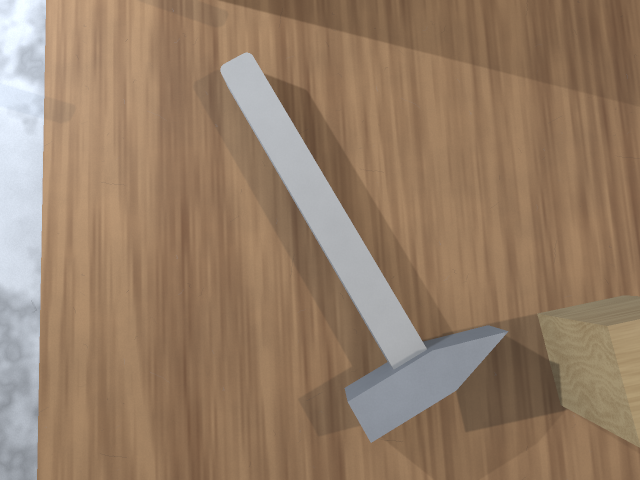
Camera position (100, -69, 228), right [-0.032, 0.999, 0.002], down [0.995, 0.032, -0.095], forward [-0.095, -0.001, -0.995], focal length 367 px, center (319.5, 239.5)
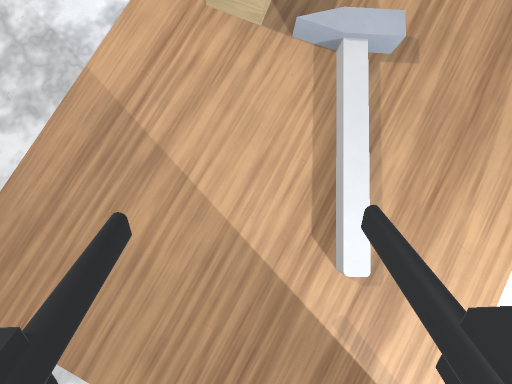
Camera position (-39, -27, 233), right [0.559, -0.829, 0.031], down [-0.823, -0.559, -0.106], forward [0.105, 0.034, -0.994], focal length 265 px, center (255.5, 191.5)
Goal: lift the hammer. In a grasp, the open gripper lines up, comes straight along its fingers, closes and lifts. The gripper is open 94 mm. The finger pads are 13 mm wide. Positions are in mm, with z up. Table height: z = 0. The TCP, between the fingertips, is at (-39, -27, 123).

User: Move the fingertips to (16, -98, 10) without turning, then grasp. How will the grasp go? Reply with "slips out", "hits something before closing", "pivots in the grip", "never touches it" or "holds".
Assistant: pivots in the grip

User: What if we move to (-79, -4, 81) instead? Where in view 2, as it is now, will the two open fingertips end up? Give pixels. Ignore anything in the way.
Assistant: (86, 259) and (257, 253)

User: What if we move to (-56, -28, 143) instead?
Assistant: (76, 269) and (363, 259)

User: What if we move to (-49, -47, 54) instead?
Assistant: (192, 251) and (334, 246)

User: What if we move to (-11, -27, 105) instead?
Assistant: (183, 173) and (375, 169)

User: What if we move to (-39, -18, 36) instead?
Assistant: (173, 215) and (301, 211)

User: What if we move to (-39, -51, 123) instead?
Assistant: (178, 256) and (409, 248)

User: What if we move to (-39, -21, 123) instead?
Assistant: (119, 215) and (349, 208)

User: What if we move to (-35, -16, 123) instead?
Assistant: (115, 200) and (344, 193)
